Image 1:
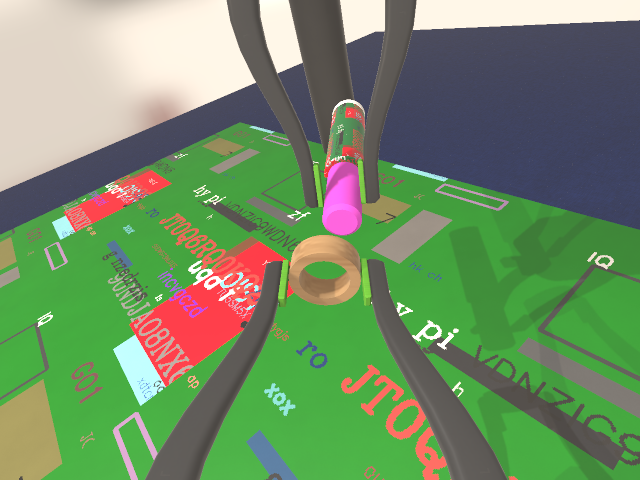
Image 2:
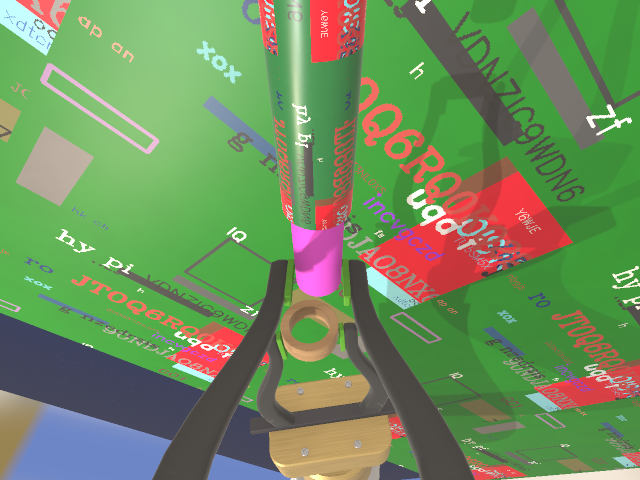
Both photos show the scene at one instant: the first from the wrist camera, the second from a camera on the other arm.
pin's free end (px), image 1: [341, 222]
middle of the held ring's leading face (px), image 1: [325, 261]
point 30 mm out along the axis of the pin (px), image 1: [338, 269]
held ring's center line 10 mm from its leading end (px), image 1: [324, 280]
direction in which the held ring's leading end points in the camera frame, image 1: [0.05, -0.62, 0.78]
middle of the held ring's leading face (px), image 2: [309, 324]
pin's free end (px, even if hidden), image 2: [318, 280]
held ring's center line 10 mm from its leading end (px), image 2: [310, 334]
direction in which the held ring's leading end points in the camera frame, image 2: [-0.02, -0.65, -0.76]
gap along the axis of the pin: 30 mm
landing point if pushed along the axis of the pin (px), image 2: [307, 288]
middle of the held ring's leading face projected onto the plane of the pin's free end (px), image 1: [330, 216]
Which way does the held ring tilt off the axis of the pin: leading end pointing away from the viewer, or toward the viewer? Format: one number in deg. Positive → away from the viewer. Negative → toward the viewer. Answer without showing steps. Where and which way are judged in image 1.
1
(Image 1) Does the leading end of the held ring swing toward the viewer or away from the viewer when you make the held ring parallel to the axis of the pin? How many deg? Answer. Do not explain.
toward, 1°
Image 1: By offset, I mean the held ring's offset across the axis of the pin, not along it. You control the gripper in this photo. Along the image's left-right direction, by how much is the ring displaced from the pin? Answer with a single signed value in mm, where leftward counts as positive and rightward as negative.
+5 mm
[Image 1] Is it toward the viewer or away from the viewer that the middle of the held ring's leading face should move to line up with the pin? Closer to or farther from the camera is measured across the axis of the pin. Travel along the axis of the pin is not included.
away
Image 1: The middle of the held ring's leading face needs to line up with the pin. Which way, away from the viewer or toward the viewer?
away
